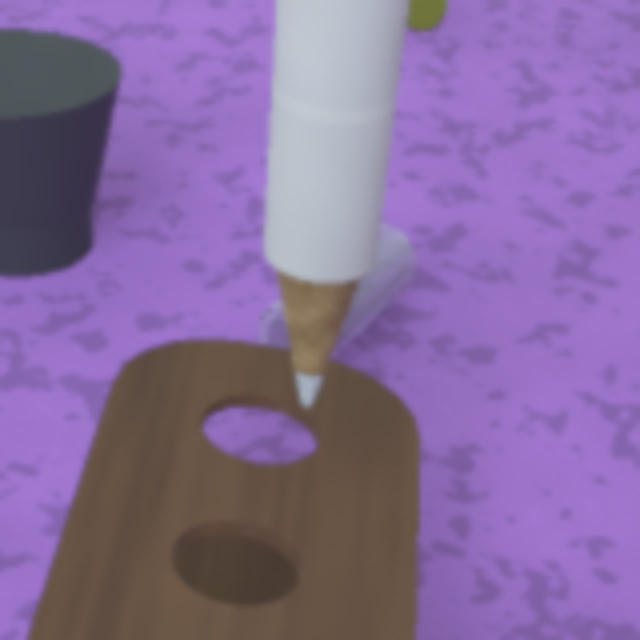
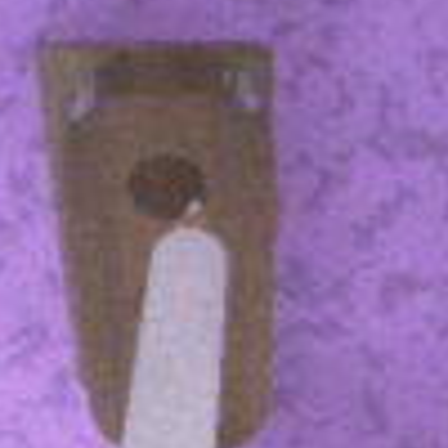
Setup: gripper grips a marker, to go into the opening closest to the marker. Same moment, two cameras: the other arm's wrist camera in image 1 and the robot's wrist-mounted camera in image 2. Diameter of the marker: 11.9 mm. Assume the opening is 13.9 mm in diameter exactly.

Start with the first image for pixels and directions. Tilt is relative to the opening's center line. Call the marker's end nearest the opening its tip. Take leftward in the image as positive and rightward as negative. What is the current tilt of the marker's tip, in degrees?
-5°
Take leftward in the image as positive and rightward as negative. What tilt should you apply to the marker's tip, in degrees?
5°
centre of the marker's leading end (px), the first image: (306, 402)
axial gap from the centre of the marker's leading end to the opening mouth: 5 mm
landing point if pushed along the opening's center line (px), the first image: (299, 440)
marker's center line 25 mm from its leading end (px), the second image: (187, 279)
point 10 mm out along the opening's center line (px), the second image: (167, 211)
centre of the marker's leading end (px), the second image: (195, 204)
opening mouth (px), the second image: (167, 187)
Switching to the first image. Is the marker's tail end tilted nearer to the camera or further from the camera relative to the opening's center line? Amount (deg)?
nearer, 3°
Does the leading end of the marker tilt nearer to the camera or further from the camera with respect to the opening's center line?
further
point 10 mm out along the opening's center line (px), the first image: (272, 352)
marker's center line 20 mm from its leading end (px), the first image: (321, 238)
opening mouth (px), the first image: (260, 427)
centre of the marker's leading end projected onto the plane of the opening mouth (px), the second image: (194, 192)
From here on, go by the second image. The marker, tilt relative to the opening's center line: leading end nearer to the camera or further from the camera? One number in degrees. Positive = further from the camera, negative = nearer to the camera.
-3
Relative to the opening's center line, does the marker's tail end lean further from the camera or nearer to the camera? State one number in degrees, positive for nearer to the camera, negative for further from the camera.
-3
